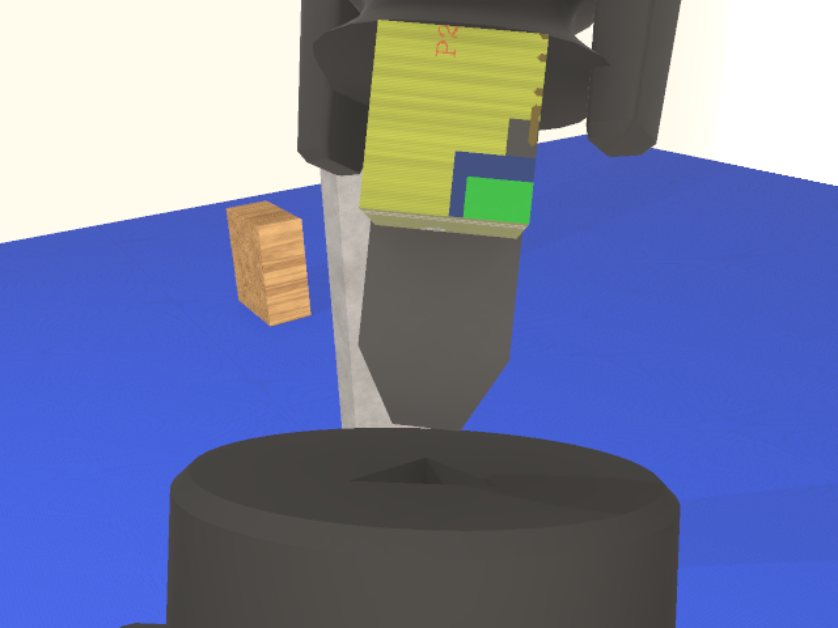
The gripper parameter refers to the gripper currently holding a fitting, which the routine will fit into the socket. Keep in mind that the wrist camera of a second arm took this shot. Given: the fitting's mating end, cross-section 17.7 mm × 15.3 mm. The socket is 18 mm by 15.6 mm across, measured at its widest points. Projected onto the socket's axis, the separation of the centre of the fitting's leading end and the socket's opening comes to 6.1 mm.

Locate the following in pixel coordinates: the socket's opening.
x=425, y=474
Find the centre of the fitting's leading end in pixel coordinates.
x=426, y=424
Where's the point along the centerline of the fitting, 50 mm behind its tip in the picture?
x=468, y=18
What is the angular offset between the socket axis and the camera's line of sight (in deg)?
78°
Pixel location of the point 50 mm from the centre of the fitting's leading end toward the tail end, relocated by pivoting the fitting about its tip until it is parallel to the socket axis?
x=440, y=16
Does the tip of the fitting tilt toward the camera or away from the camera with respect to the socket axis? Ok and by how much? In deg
0°
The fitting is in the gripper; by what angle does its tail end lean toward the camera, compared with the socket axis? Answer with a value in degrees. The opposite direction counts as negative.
0
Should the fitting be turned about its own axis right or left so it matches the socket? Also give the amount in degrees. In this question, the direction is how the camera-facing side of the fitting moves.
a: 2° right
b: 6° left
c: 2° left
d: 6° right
a
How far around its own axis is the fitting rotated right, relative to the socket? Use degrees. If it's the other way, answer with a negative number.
-2
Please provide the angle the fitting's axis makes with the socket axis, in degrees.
4°
